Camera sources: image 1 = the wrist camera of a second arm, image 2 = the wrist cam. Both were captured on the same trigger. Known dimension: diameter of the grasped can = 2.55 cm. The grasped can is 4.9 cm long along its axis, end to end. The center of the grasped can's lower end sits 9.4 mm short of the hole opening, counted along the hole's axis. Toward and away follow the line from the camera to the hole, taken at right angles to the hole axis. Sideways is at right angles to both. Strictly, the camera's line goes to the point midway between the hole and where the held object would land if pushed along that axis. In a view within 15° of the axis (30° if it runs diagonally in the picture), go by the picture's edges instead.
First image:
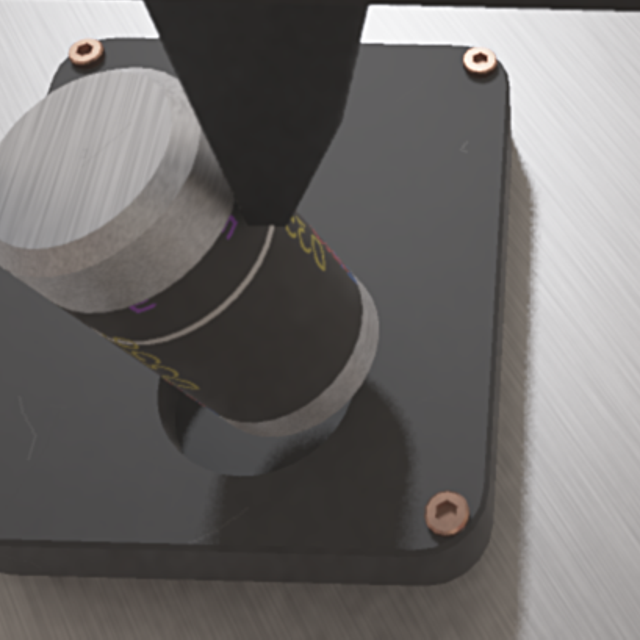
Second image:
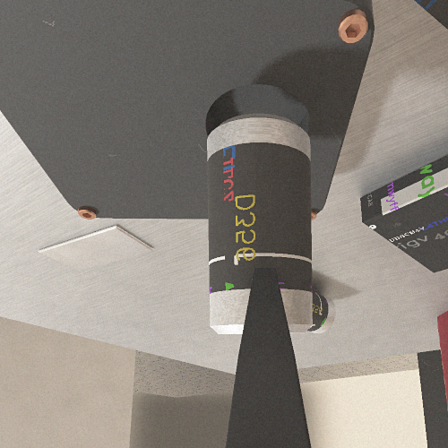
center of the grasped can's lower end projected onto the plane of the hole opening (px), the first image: [311, 381]
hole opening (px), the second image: [258, 129]
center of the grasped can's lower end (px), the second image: [258, 136]
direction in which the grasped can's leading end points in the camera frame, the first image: [0.27, 0.51, 0.82]
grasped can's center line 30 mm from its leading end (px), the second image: [260, 257]

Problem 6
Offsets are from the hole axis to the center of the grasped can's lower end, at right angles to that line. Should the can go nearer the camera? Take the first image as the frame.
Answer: No

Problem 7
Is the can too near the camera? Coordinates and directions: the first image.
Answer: Yes
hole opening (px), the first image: [256, 380]

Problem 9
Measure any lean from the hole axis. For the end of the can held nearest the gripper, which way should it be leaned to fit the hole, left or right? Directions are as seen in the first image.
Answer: right

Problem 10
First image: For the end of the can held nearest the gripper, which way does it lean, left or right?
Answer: left
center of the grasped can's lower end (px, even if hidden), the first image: [299, 353]
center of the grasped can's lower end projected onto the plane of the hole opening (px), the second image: [258, 105]
